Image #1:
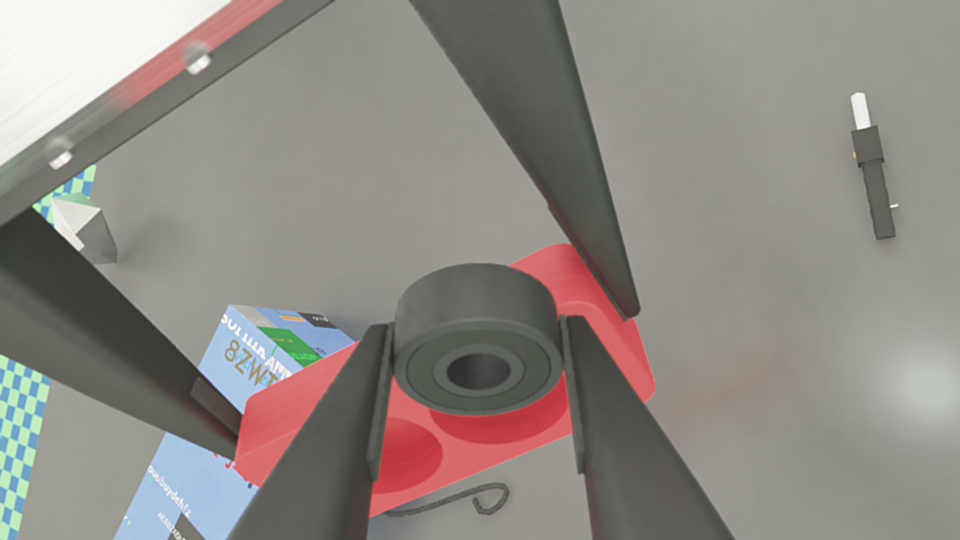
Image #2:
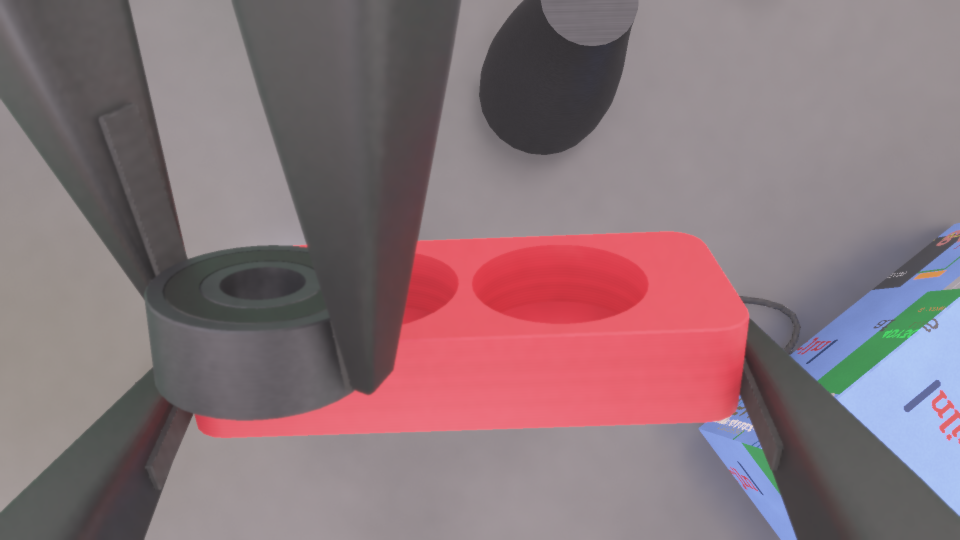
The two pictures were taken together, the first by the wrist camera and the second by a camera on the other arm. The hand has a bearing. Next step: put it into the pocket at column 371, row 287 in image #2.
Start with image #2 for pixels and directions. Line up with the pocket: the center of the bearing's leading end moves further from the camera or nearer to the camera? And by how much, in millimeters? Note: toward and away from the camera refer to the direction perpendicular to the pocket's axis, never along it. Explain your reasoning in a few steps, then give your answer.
Image #2: leading end at (268, 362), pocket at (371, 287)
Image #1: leading end at (476, 317), pocket at (499, 402)
Let g be the gap along the axis, d the offset away from image #2's camera, and s the offset to the right in image #2
s ≈ -19.1 mm
In image #2 it looks -9.8 mm out along the axis: 0.9 g + 0.44 d + 0.03 s = -9.8
In image #1 it looks -2.7 mm across the axis (right is positive): 0.65 d - 0.76 s = -2.7
Solving: g = 2.7 mm, d = -26.5 mm
Answer: 26.5 mm further
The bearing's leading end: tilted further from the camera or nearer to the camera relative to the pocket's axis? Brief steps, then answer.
If it were straight, the bearing would be seen about 60° from end-on
It's seen about 62° from end-on
Its tail end leans 62 - 60 = 2° further from the camera, so its leading end points nearer to the camera
Answer: Nearer
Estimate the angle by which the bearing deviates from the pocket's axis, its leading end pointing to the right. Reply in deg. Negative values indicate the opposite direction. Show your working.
Leading end at (268, 362)
10 mm back along its center line: (264, 303)
If it were straight, that would be at (257, 305)
The difference has a component of 7.1 px to the right
At about 6.89 px/mm, that's 7.1 / 6.89 = 1.0 mm
Its tail end leans asin(1.0 / 10) = 6° that way, so its leading end points to the left
Answer: -6
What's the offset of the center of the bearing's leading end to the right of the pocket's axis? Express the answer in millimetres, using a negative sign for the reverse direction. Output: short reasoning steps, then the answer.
Leading end at (268, 362), pocket at (371, 287)
Gap along the axis ≈ 2.8 mm
Pushed straight in, it lands at (270, 377)
Its miss has a component of 111.9 px to the left
Scale that way ≈ 5.85 px/mm
Offset = 111.9 / 5.85 = 19.1 mm
Answer: -19.1
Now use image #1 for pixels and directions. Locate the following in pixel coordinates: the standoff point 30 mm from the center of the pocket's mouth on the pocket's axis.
(513, 518)
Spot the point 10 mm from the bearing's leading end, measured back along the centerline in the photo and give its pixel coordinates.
(478, 357)
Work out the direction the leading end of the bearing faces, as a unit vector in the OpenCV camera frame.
[-0.03, -0.75, 0.66]
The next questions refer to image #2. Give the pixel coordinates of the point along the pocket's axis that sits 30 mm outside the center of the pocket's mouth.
(354, 134)
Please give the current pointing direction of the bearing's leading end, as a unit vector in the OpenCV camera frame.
[-0.05, 0.93, 0.37]
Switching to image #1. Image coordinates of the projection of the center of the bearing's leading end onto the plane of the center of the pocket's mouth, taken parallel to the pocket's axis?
(475, 307)
